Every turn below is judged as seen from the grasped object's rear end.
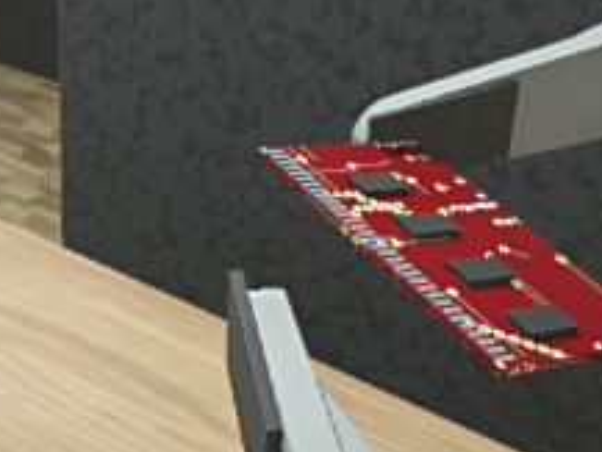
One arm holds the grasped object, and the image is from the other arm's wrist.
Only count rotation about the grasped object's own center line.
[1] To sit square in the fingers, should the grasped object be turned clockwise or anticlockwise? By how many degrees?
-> clockwise, 5 degrees

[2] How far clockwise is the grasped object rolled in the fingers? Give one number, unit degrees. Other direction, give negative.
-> -5
